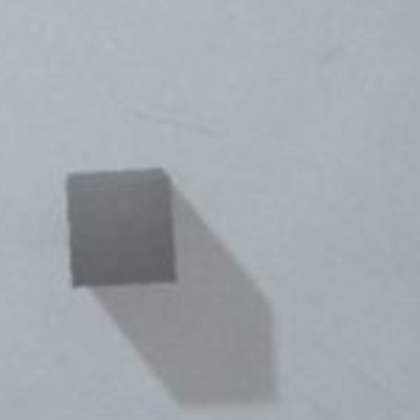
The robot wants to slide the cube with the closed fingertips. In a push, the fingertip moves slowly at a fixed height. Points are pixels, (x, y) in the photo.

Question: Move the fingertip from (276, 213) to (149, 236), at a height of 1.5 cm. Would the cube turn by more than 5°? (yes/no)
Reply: yes
